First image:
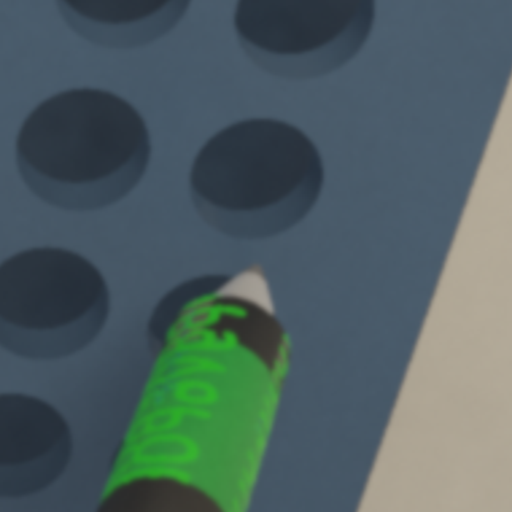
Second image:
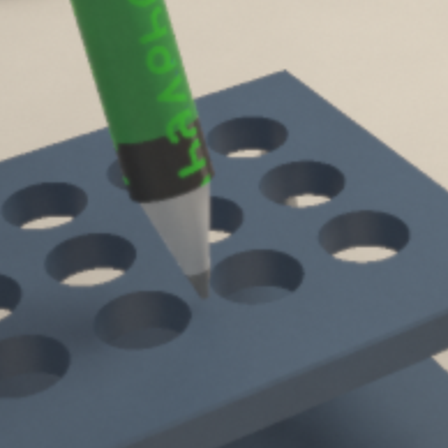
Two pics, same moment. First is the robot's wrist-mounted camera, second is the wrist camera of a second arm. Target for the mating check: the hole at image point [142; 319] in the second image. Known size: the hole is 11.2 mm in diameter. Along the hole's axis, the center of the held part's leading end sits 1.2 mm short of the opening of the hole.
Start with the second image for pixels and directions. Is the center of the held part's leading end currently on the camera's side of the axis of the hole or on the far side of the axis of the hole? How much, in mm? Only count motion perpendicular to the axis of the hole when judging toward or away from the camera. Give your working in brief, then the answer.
The second image: leading end at (205, 297), hole at (142, 319)
The first image: leading end at (256, 269), hole at (211, 331)
Let g be the gap along the axis, d the offset away from the second image's camera, and s the offset to the right in the second image
s ≈ 7.4 mm
In the second image it looks 1.4 mm out along the axis: 0.81 g + 0.58 d - 0.01 s = 1.4
In the first image it looks -4.2 mm out along the axis: 0.51 g - 0.64 d - 0.57 s = -4.2
Solving: g = 1.2 mm, d = 0.9 mm
Answer: far side, 0.9 mm

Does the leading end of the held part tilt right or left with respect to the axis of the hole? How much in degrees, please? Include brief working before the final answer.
Leading end at (205, 297)
30 mm back along its center line: (131, 49)
If it were straight, that would be at (179, 62)
The difference has a component of 45.3 px left
At about 9.37 px/mm, that's 45.3 / 9.37 = 4.8 mm
Its tail end leans asin(4.8 / 30) = 9° that way, so its leading end points right
Answer: right, 9°

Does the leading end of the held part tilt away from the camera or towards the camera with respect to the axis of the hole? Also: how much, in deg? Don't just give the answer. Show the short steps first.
If it were straight, the held part would be seen about 55° from end-on
It's seen about 69° from end-on
Its tail end leans 69 - 55 = 14° away from the camera, so its leading end points towards the camera
Answer: towards, 14°
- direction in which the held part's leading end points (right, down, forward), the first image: [0.29, -0.50, 0.82]
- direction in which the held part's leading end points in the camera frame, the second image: [0.26, 0.94, 0.23]
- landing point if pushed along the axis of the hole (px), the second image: (206, 305)
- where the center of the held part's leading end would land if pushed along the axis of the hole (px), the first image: (254, 262)
